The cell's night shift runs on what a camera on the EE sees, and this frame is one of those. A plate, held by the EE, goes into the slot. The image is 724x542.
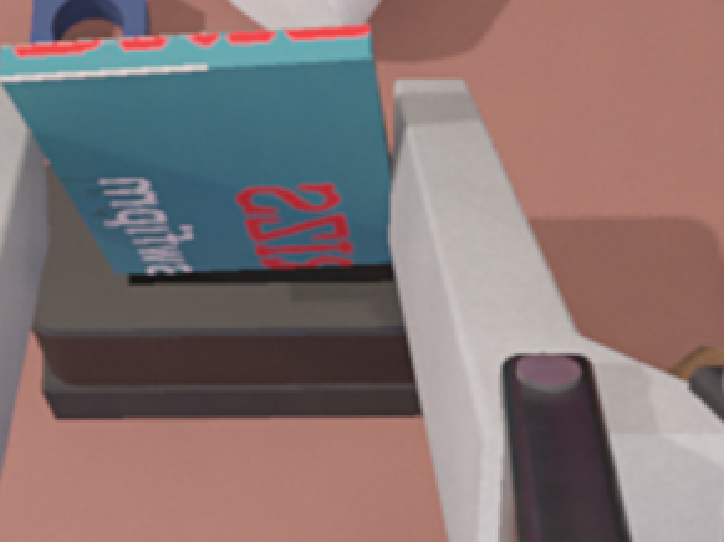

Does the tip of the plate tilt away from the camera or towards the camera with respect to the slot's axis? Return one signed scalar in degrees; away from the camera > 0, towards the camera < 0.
-1.2
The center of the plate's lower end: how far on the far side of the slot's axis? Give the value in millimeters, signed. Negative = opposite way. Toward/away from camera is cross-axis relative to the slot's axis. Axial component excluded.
-5.7
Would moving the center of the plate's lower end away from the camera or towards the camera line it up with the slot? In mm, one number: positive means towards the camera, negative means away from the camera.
-5.7
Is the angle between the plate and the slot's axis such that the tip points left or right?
Right
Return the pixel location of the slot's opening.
(262, 268)
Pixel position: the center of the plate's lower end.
(258, 254)
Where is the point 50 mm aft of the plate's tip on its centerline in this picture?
(196, 88)
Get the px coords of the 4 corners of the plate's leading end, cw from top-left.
(117, 247), (403, 234), (404, 262), (116, 275)
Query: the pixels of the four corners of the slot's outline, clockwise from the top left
(129, 253), (395, 250), (396, 282), (128, 285)
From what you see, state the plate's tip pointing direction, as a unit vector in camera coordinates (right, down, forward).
[0.14, 0.48, 0.87]
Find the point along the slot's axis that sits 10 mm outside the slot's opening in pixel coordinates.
(260, 244)
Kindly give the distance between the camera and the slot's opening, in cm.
24.6 cm
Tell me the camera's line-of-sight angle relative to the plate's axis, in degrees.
20.0°
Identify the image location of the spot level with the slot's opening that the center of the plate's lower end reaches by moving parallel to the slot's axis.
(262, 309)
